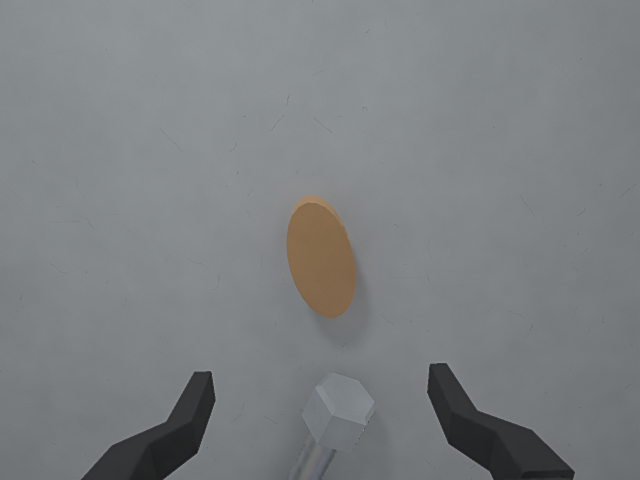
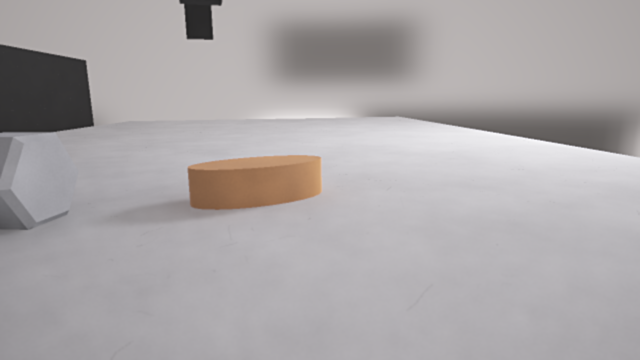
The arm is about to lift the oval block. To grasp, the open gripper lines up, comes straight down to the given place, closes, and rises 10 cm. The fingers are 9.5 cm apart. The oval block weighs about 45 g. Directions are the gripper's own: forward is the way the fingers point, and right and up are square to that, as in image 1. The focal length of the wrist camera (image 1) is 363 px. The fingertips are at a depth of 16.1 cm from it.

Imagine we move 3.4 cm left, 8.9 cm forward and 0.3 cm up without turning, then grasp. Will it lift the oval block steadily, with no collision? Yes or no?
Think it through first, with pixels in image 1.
Open fingertips: (196, 290) and (337, 286)
Their height above the table: 0.5 cm
Way in: a finger hits the oval block at (351, 285).
Answer: No

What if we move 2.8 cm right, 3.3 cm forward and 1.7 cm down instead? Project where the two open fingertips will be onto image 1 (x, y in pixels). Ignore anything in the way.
(285, 367) and (459, 361)

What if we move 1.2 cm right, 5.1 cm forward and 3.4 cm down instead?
(262, 370) and (418, 365)

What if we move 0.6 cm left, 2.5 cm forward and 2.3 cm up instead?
(209, 312) and (404, 306)

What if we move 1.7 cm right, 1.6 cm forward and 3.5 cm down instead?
(263, 418) and (447, 411)
